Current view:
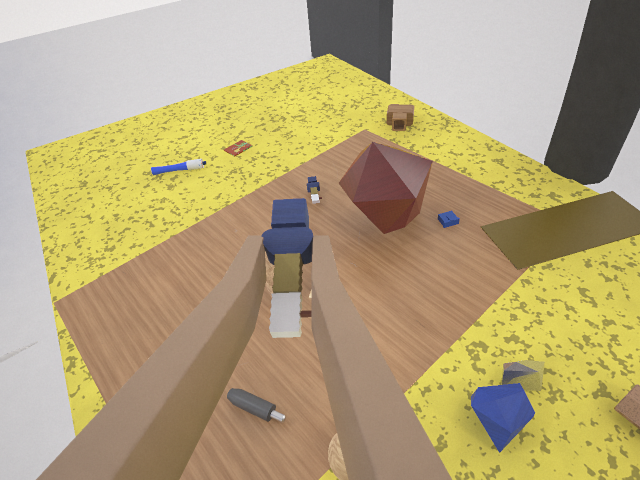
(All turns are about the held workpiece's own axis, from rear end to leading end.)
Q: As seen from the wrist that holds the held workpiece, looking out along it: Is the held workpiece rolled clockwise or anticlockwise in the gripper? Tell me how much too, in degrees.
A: anticlockwise, 5°
